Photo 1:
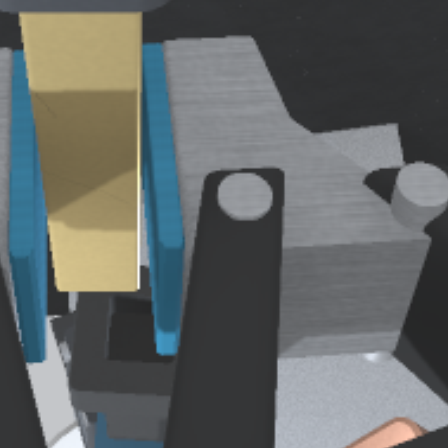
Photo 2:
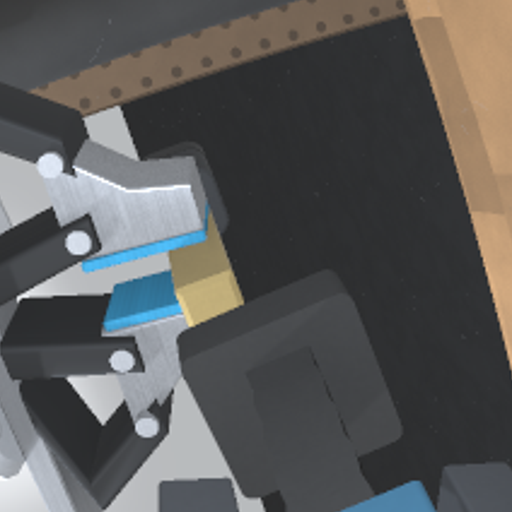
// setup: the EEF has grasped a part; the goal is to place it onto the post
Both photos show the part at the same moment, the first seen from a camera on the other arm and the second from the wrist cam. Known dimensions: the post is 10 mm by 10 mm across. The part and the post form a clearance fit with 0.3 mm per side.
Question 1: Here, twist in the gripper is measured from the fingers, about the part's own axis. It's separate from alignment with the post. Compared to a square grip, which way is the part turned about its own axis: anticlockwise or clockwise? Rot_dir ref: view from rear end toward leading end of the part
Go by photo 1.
Anticlockwise

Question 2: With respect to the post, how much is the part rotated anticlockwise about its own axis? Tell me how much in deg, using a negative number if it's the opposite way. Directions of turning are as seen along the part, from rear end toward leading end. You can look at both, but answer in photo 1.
4

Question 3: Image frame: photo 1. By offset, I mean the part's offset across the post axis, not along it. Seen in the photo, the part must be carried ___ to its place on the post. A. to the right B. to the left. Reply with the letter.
B

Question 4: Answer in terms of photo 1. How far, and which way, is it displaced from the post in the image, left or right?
6 mm right

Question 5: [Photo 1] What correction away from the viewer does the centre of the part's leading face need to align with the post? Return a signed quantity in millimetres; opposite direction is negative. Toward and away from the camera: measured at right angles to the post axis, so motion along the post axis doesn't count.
-7

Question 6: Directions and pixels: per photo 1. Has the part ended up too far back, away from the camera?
Yes
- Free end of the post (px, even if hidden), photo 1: (99, 256)
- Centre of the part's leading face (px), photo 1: (141, 328)
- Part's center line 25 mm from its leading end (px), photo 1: (141, 385)
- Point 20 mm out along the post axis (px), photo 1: (102, 320)
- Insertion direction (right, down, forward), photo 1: [0.01, -0.63, -0.78]
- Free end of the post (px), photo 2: (213, 308)
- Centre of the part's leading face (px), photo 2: (284, 370)
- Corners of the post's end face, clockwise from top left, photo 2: (180, 294), (229, 276), (245, 321), (198, 338)
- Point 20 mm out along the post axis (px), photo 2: (227, 359)
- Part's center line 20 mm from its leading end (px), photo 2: (314, 451)
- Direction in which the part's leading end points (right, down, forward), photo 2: [-0.07, -0.48, 0.88]
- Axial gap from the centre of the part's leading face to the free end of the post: 40 mm
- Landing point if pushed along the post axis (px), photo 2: (242, 264)
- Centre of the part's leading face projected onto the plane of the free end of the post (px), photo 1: (142, 204)
